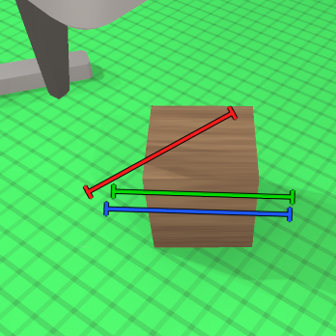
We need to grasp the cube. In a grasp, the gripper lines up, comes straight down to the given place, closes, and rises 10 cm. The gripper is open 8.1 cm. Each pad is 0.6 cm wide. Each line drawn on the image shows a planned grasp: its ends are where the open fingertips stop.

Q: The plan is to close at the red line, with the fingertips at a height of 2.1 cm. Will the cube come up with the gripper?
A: No
